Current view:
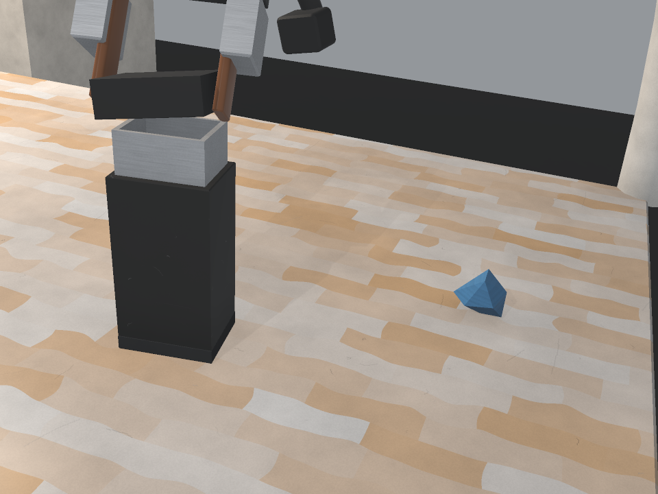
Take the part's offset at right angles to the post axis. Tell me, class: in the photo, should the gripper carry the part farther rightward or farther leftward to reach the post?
It should carry it farther rightward.

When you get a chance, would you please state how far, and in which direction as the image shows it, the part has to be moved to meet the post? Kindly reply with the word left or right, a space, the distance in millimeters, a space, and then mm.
right 3.3 mm

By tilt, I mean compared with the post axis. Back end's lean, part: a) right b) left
b

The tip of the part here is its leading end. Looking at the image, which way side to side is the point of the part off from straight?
Right

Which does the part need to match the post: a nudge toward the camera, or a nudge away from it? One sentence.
It needs a nudge away from the camera.

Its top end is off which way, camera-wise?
Away from the camera.
